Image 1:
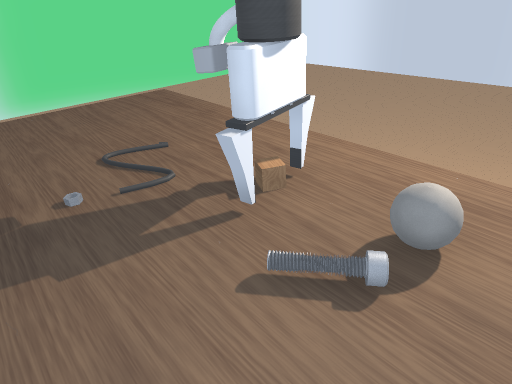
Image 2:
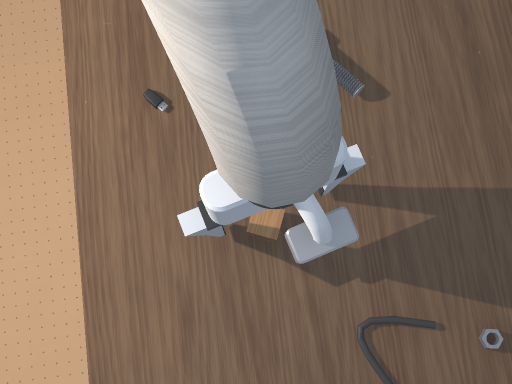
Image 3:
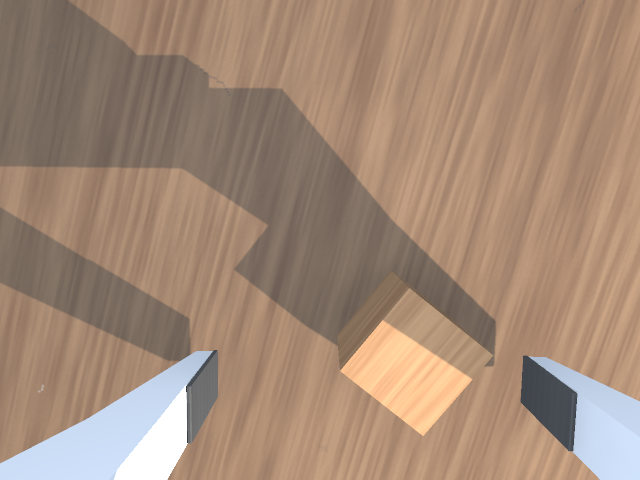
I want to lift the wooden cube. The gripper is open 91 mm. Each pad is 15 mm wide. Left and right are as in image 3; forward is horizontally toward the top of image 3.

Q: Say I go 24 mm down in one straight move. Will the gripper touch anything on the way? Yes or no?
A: Yes
